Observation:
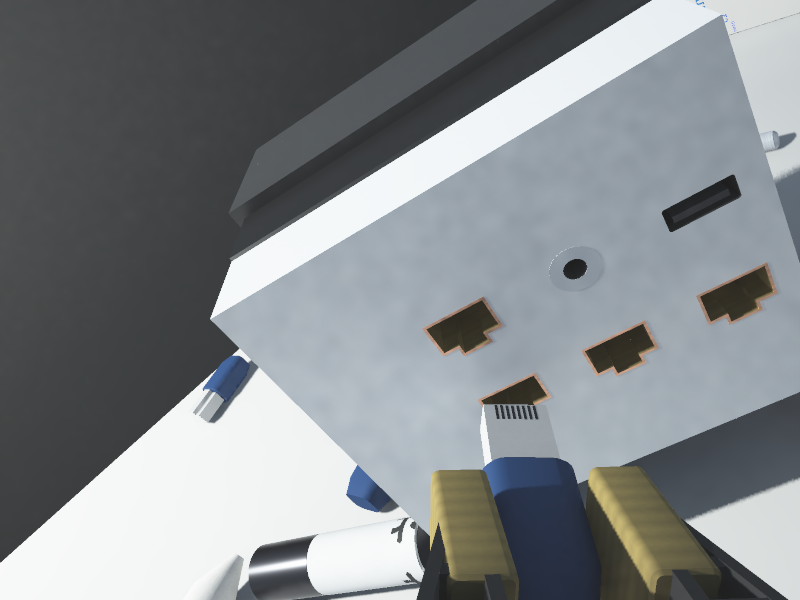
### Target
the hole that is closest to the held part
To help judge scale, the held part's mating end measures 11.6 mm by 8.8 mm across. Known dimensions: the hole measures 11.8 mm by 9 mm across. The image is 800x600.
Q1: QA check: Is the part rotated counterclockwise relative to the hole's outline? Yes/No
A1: No
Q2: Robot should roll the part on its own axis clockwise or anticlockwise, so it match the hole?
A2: anticlockwise
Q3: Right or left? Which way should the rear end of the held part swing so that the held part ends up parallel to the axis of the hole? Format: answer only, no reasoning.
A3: right
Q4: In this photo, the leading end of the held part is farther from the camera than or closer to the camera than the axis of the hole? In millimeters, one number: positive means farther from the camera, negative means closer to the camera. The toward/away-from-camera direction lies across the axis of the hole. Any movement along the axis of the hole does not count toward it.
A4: -4
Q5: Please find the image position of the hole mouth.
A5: (514, 398)
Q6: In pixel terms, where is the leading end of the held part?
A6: (512, 416)
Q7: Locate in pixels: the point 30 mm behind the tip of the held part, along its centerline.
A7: (541, 561)
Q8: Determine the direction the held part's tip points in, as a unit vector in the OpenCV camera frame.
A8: [0.01, -0.56, 0.83]
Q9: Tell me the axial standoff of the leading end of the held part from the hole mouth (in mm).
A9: 9 mm
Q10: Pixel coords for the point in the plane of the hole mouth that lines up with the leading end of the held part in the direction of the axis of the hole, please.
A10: (504, 385)
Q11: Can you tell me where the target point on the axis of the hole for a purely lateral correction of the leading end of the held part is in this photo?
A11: (523, 430)
